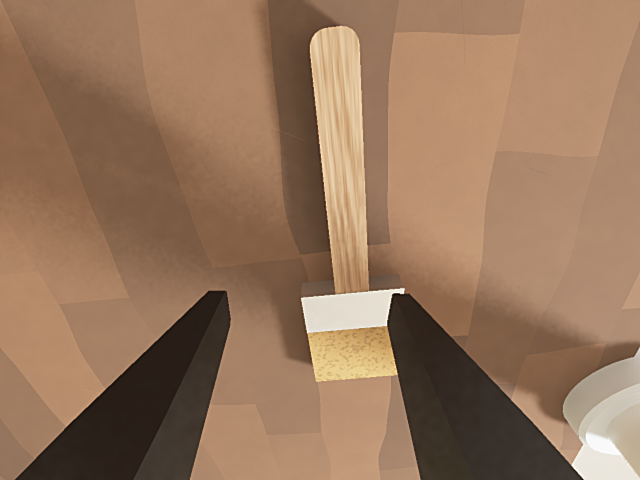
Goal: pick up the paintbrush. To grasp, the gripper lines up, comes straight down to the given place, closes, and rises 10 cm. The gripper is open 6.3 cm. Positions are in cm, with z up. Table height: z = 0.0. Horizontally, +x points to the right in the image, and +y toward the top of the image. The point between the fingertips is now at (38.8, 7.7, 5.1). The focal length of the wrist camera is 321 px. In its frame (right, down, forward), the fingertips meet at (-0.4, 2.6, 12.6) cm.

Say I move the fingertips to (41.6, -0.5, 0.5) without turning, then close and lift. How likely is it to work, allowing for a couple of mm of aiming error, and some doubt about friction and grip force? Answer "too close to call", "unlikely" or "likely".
likely
